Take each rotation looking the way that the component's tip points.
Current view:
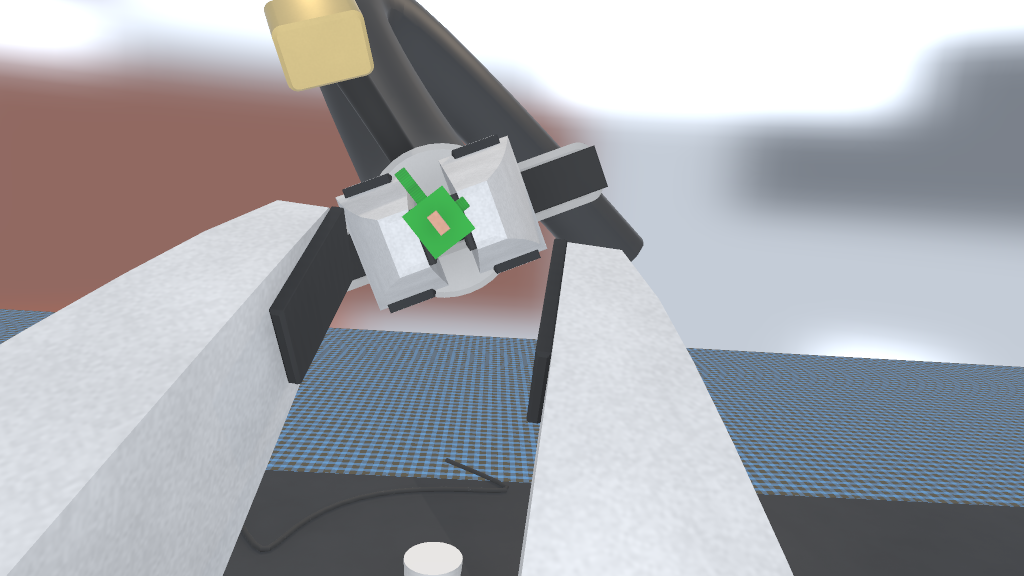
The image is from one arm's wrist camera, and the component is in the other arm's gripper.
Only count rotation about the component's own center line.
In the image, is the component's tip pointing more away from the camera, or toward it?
toward
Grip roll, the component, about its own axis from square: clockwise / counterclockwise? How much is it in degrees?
18° clockwise
